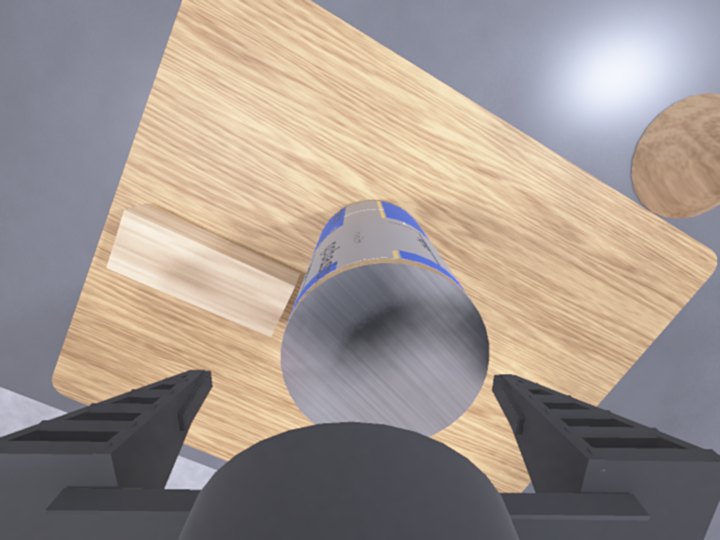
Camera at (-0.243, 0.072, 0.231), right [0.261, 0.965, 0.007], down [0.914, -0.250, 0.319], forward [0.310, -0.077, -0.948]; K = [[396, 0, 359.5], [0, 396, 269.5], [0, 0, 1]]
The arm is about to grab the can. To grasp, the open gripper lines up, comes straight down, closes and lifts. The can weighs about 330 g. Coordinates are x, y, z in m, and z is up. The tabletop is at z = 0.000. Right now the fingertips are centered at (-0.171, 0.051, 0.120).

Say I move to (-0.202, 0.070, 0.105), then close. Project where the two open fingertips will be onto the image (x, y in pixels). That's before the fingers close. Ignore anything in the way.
(246, 259) and (519, 263)

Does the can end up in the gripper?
No
